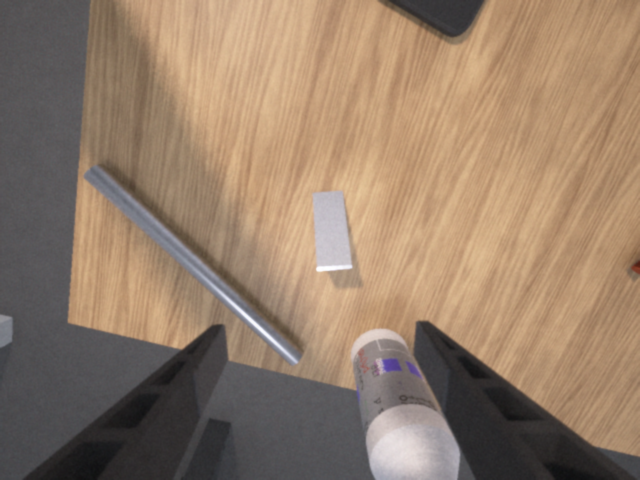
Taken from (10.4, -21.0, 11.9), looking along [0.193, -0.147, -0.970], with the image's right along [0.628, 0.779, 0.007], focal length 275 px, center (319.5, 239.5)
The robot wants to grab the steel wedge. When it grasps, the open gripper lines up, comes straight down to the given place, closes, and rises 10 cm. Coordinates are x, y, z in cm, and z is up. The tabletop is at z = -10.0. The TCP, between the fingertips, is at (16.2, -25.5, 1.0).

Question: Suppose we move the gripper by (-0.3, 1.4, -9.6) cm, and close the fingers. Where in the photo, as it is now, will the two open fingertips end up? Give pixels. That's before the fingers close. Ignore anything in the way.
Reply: (277, 254) and (385, 253)

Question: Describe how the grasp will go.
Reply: It's held firmly, and lifts cleanly.

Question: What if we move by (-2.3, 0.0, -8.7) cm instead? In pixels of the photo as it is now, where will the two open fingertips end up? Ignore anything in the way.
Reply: (243, 249) and (357, 247)

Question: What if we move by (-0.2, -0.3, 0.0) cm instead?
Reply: (218, 341) and (406, 338)
